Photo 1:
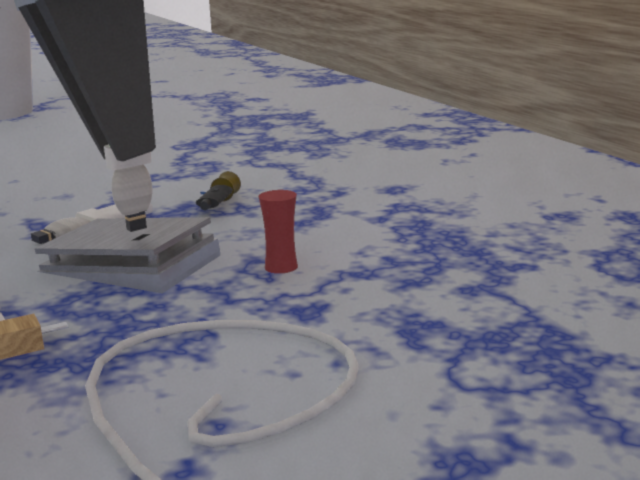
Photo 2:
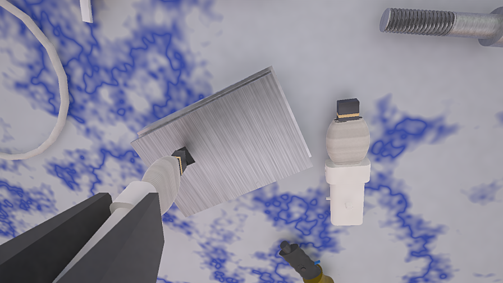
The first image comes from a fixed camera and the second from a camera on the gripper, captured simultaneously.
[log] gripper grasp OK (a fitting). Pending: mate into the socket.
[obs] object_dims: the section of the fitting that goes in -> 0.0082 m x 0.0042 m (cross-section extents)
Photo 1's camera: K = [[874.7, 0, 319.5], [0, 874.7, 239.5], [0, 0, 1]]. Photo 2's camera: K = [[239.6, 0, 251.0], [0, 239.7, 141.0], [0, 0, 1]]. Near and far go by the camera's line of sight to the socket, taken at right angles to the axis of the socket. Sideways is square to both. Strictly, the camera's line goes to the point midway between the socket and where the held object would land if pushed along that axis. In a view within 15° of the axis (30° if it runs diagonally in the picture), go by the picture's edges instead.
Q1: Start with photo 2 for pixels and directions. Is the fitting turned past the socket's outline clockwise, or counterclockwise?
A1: clockwise

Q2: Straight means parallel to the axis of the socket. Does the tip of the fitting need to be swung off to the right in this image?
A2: No.

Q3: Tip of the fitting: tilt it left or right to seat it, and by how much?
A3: Left by 3°

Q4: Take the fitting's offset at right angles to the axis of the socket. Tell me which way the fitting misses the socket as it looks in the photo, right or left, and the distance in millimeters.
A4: Left, 1.2 millimeters

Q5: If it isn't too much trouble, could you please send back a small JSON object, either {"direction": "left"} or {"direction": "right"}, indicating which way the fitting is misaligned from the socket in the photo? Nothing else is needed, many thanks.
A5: {"direction": "left"}

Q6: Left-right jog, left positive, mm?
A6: -1.2 mm

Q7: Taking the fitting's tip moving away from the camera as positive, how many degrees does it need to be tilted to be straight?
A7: 6°

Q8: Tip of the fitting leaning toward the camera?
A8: Yes

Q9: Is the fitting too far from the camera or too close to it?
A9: Too close to the camera, by 0.8 mm.
